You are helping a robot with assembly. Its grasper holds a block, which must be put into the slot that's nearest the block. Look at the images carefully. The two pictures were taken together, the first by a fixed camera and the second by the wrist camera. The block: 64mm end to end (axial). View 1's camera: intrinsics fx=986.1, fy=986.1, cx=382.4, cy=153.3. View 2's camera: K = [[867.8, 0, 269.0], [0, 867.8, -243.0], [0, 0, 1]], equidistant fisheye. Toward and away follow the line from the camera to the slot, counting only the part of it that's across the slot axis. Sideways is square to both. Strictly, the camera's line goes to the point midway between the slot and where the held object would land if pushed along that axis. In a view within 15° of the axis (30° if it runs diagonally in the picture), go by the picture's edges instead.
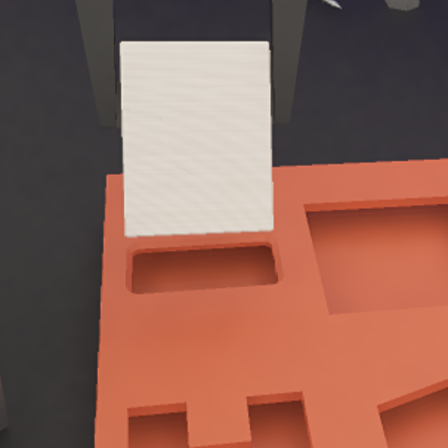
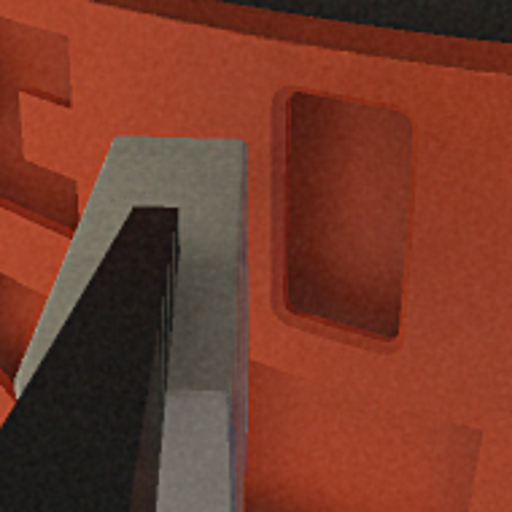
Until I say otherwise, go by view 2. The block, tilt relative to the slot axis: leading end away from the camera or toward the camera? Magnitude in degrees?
Away, 21°
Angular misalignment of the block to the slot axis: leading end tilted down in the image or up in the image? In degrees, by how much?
Up, 24°
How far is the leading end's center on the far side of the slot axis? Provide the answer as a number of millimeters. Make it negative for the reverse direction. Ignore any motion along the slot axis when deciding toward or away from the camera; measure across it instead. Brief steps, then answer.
View 2: leading end at [184, 257], slot at [338, 227]
View 1: leading end at [199, 230], slot at [204, 262]
Let g be the gap along the axis, d the offset away from view 2's camera, and s the offset downward in view 2
s ≈ -13.7 mm
In view 2 it looks 23.6 mm out along the axis: 0.63 g + 0.78 d + 0.05 s = 23.6
In view 1 it looks 11.0 mm out along the axis: 0.77 g - 0.39 d + 0.49 s = 11.0
Solving: g = 27.5 mm, d = 8.9 mm
Answer: +8.9
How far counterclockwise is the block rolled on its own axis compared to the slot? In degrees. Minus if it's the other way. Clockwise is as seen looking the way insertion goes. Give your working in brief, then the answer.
Across its leading end, its midline runs from [124, 254] to [245, 258]
Matched to the slot, that would run from [124, 254] to [245, 258]
So it's rolled about 0°
Answer: 0
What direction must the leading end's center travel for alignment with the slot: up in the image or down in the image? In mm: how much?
Down, 13.7 mm
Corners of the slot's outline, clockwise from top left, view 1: [131, 245], [271, 236], [279, 280], [131, 291]
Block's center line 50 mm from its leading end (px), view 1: [195, 86]
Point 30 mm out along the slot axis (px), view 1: [203, 197]
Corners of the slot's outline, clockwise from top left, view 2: [280, 92], [409, 117], [393, 350], [278, 315]
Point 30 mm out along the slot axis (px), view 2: [255, 301]
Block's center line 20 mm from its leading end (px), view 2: [173, 322]
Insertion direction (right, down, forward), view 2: [0.52, 0.02, 0.85]
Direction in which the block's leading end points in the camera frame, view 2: [0.00, 0.00, 1.00]
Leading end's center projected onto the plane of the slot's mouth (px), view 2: [266, 198]
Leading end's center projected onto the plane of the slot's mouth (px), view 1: [200, 291]
